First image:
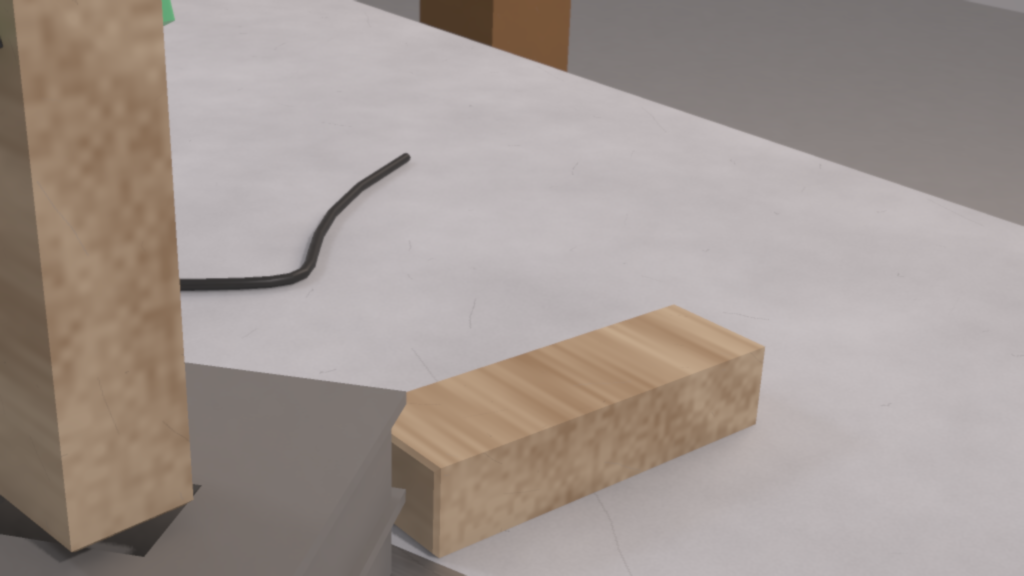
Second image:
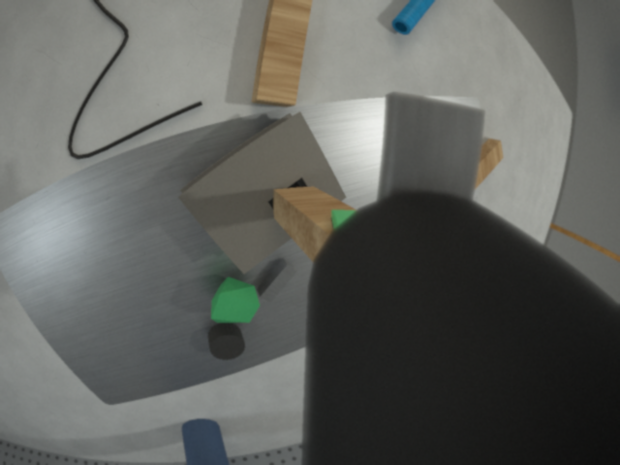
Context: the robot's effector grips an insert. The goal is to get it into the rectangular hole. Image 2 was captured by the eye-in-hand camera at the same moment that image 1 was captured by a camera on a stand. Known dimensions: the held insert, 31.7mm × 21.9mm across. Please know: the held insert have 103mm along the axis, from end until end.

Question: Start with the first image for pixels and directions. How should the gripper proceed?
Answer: Twist the insert 32° counterclockwise, as seen from its rear end. Then guide it straight in.
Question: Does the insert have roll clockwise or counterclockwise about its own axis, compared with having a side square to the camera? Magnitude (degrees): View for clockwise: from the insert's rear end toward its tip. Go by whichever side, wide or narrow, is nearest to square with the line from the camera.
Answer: counterclockwise, 27°
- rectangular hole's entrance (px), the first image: [84, 505]
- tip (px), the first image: [82, 491]
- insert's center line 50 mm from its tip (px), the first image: [54, 207]
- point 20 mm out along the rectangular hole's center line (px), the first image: [73, 399]
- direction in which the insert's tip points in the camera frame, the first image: [-0.04, 0.92, 0.39]
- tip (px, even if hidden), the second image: [293, 201]
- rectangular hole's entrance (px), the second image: [292, 200]
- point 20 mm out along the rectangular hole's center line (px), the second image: [301, 207]
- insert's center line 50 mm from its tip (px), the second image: [321, 223]
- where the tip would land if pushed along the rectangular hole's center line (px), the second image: [292, 200]
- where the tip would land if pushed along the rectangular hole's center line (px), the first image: [84, 505]
